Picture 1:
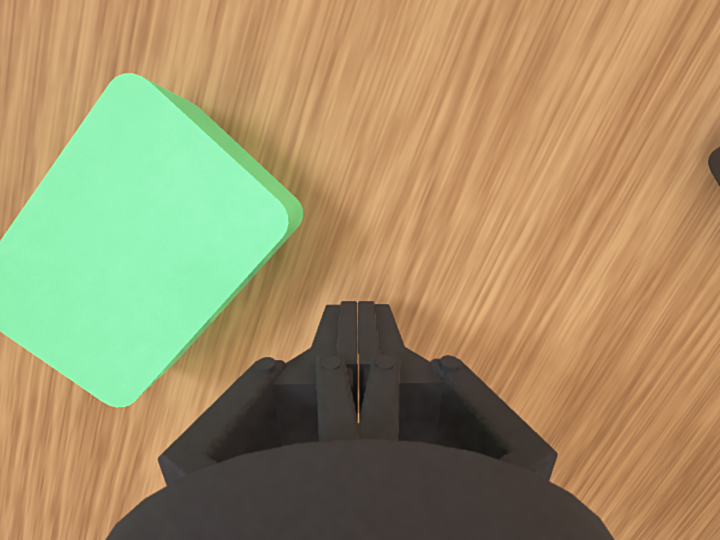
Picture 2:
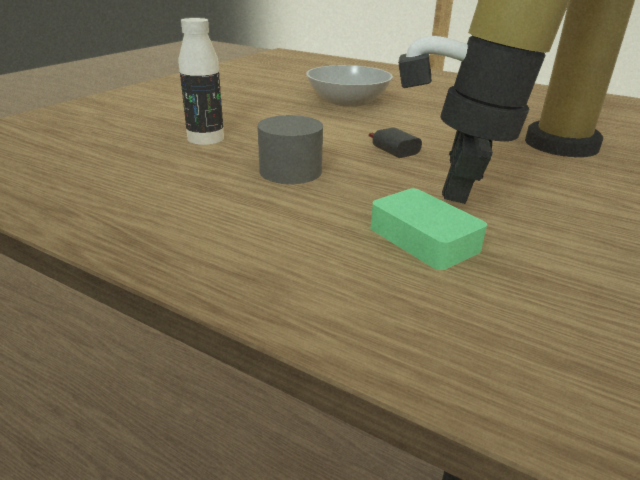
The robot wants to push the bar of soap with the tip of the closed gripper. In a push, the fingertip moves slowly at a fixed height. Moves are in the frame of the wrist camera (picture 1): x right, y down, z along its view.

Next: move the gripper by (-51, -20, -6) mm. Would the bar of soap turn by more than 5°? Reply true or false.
false

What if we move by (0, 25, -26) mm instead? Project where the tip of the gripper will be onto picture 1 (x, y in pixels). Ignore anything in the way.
(357, 444)

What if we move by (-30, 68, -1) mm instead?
(269, 531)
